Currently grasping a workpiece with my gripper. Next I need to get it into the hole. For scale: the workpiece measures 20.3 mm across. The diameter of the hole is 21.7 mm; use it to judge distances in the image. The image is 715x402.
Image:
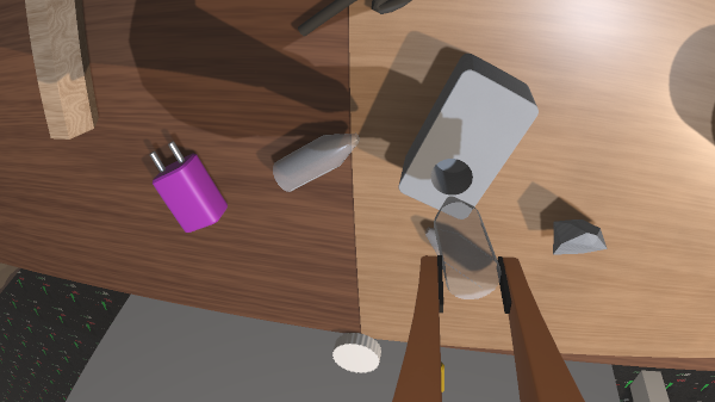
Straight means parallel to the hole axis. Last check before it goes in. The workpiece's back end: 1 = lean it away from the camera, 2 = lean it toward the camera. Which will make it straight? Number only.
1
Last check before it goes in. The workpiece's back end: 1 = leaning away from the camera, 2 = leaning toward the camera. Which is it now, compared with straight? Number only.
2
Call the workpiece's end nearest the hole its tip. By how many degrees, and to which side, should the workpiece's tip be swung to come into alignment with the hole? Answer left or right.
10 degrees, right
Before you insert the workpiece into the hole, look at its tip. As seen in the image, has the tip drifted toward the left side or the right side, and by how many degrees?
The left side, 10 degrees
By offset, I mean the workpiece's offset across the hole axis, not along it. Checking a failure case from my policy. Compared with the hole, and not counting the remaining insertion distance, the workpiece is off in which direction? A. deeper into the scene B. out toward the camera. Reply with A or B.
B
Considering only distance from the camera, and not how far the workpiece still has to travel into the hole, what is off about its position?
It is too close to the camera
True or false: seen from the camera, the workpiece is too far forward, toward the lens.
True
